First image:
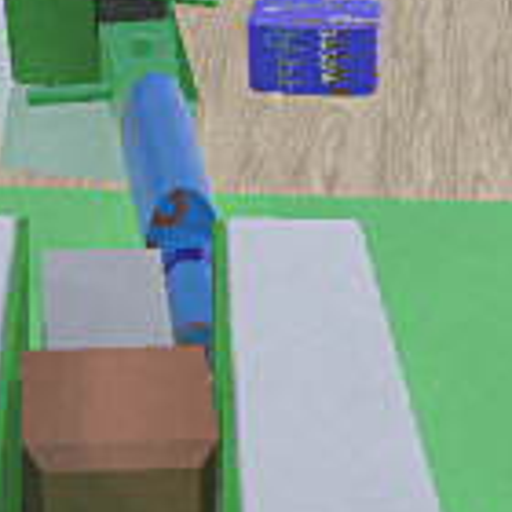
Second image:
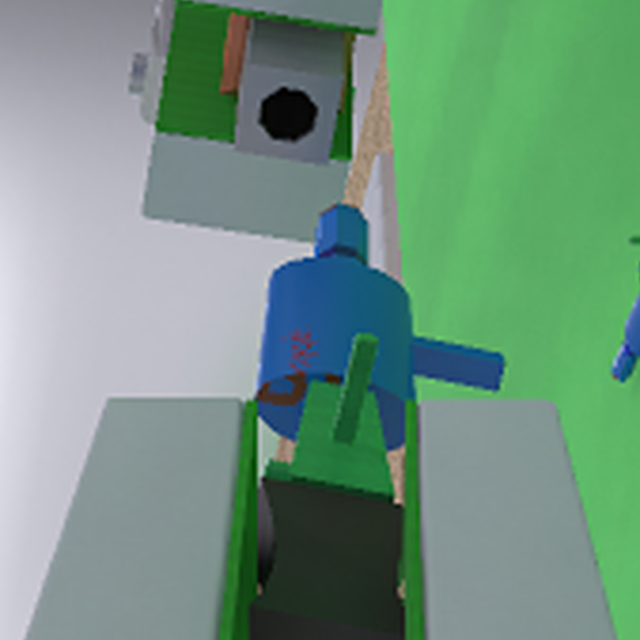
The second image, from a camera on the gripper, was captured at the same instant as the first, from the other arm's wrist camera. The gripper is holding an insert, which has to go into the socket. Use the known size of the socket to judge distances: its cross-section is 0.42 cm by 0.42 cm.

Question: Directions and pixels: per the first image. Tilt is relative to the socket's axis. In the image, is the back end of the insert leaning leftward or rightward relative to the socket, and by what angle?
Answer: Leftward, 2°
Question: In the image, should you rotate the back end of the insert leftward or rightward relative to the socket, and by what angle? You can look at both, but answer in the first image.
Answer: Rightward, 2°
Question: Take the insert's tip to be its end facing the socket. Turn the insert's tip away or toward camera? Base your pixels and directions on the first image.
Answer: toward
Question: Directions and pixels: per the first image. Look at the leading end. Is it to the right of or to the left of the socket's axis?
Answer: Right
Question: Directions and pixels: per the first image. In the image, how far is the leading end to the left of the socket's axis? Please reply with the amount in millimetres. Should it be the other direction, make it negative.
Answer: -6.5
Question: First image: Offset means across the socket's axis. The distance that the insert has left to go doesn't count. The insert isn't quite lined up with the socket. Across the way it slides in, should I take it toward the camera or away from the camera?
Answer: toward
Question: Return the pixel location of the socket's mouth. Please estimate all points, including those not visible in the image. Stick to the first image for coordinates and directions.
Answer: (100, 302)
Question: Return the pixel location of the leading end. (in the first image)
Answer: (206, 349)
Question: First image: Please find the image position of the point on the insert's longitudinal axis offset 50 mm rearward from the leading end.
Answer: (133, 40)
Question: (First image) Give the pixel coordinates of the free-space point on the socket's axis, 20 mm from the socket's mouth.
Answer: (89, 166)
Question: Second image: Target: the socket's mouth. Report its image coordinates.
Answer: (288, 115)
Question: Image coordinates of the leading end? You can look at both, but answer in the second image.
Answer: (342, 226)
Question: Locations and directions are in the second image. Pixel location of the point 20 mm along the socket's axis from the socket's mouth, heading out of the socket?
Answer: (284, 224)
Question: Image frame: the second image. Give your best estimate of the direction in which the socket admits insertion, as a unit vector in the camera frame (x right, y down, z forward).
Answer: [-0.02, -0.33, 0.94]
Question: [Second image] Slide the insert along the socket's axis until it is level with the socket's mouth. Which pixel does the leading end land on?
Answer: (342, 208)
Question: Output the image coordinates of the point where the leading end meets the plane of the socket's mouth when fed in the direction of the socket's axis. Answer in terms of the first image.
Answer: (211, 376)
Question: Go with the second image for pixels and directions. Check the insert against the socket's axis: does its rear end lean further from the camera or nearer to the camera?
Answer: Nearer
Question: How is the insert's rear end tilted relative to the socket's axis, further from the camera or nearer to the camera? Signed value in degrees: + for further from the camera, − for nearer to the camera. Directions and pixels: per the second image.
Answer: -3
